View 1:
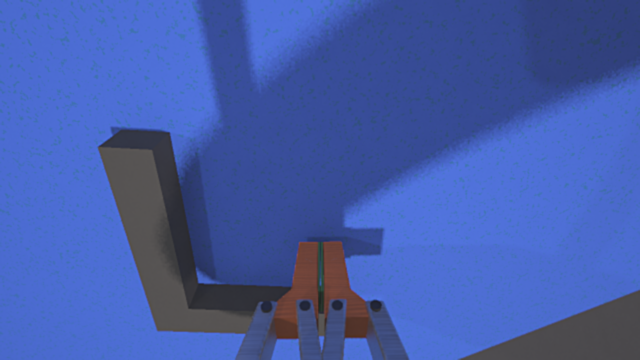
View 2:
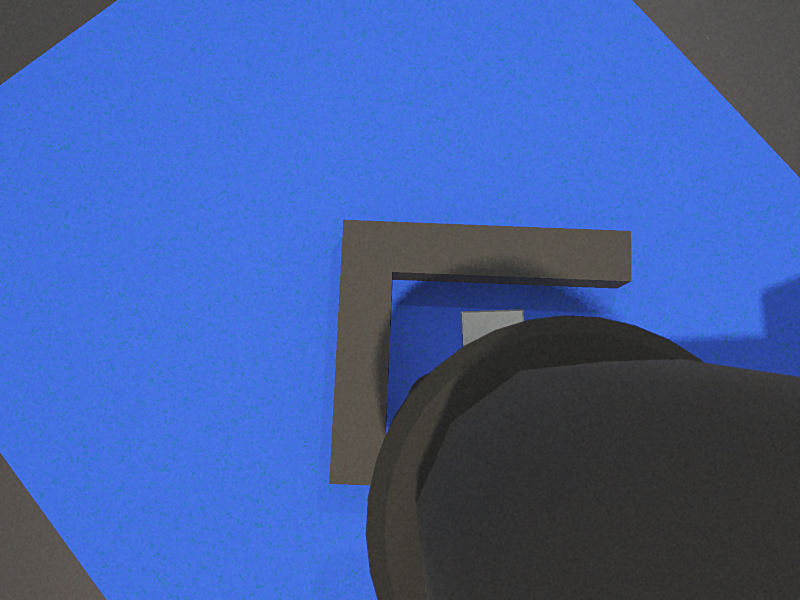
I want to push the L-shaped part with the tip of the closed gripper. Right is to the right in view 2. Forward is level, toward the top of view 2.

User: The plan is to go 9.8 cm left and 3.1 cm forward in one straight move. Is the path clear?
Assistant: No
